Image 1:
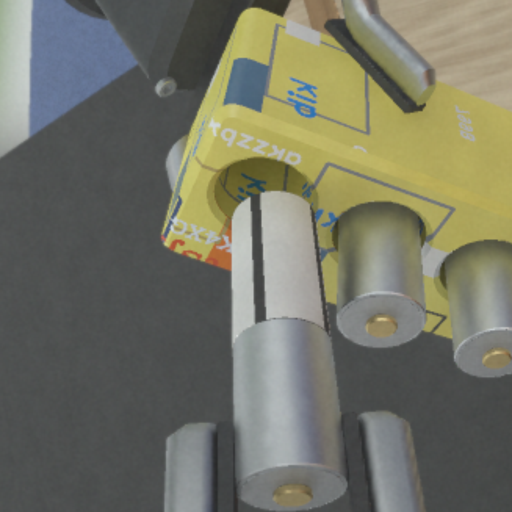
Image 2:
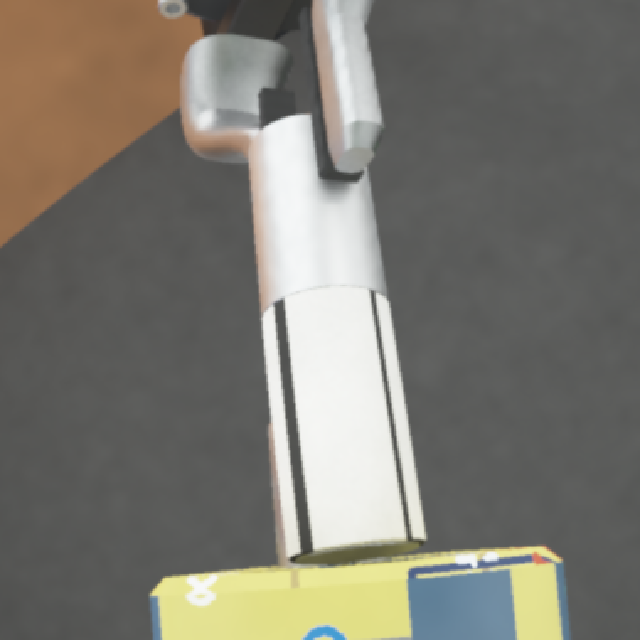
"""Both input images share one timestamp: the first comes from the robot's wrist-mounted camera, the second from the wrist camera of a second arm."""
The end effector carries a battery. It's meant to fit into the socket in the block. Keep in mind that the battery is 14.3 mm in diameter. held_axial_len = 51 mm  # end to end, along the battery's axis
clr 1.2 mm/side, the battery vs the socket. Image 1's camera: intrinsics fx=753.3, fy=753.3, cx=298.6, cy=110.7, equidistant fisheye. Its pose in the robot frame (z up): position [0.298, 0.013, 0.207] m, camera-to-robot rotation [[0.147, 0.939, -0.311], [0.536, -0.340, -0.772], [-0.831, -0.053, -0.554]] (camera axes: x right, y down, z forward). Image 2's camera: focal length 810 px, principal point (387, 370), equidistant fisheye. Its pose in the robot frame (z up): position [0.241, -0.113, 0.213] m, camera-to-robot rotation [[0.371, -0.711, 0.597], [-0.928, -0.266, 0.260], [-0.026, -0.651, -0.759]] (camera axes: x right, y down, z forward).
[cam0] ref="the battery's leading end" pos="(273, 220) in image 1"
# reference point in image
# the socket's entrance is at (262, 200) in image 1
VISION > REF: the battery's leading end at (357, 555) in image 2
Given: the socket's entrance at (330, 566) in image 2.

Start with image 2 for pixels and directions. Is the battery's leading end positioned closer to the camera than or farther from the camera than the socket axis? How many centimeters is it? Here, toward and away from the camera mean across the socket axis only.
0.3 cm farther
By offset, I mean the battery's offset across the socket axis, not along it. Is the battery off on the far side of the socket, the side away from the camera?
Yes
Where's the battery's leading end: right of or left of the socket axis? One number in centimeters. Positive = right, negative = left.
+0.3
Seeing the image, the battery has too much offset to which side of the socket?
The right
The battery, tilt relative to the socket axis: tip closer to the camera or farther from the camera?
Closer
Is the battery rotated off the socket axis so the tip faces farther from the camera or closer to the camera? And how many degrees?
6.7 degrees closer
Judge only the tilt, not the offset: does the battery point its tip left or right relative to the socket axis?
Right
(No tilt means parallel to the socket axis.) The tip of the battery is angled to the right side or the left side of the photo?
It is angled to the right side.
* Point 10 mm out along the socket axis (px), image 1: (256, 242)
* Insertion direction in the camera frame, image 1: [0.06, -0.58, 0.81]
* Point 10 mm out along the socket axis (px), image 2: (322, 466)
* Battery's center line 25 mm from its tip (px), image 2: (327, 330)
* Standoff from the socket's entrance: 0.1 cm
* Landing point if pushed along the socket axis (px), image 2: (358, 563)
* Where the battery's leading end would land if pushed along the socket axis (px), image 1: (274, 217)
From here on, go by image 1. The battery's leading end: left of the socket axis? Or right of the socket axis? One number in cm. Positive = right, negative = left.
+0.2
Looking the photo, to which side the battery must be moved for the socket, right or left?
Left
